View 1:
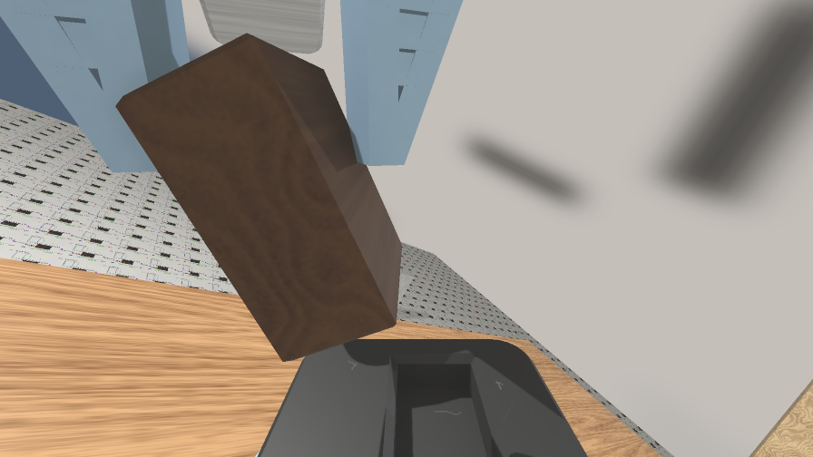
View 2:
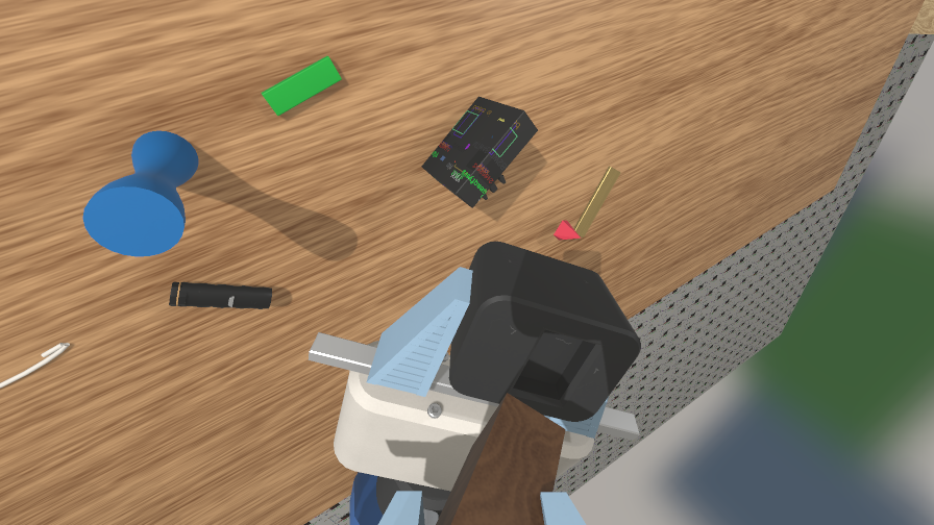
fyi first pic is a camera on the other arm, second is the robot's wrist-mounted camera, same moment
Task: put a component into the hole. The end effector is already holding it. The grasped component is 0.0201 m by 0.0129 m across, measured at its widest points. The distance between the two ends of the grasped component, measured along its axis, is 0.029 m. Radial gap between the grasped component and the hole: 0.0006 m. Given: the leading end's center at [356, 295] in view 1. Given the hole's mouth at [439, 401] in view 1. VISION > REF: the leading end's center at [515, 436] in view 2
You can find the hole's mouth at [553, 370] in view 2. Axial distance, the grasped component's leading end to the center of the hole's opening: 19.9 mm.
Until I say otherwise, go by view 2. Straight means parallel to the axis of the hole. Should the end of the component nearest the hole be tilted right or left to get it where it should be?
left
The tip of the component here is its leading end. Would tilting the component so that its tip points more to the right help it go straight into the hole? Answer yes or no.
no
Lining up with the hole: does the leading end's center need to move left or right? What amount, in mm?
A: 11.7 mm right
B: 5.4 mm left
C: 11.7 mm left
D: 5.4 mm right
A
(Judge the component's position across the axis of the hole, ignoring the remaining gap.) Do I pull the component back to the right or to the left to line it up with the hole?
right
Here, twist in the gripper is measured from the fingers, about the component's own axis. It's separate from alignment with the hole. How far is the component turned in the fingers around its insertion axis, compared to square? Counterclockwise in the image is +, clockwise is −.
-21.7°
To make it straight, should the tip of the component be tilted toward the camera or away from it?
The tip should be tilted 8.8° toward the camera.
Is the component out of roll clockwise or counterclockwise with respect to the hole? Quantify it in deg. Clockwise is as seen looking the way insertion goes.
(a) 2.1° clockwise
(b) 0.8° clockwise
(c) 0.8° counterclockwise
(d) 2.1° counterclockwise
a
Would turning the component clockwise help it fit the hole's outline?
No.
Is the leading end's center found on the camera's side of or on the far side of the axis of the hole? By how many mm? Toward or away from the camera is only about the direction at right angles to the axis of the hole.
3.6 mm to the camera's side
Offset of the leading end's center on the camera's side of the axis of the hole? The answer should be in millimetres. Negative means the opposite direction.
3.6
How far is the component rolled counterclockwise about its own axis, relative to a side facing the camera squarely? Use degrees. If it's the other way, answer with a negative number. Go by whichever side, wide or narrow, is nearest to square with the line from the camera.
-11.6
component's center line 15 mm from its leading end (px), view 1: [302, 192]
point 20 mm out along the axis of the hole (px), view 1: [443, 284]
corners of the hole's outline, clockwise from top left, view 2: [546, 333], [597, 347], [560, 404], [513, 391]
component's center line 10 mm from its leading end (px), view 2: [501, 477]
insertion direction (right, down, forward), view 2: [0.00, -0.46, 0.89]
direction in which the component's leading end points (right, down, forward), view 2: [0.38, -0.37, 0.84]
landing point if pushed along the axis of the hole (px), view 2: [506, 368]
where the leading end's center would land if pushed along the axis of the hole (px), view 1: [361, 418]
